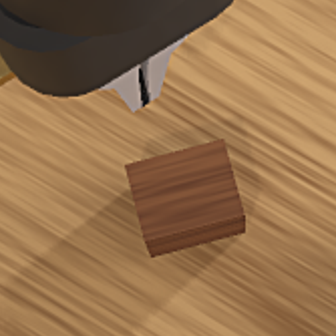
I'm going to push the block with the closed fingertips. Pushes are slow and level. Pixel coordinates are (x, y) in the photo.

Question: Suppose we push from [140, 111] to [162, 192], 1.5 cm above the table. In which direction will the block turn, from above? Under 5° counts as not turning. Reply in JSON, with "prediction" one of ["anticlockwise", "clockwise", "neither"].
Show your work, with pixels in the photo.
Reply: In the photo, it goes mostly down.
The center of mass is at [186, 199].
The push's line passes left of the center of mass.
Pushing down, left of the center of mass, turns it counterclockwise.
Answer: {"prediction": "anticlockwise"}
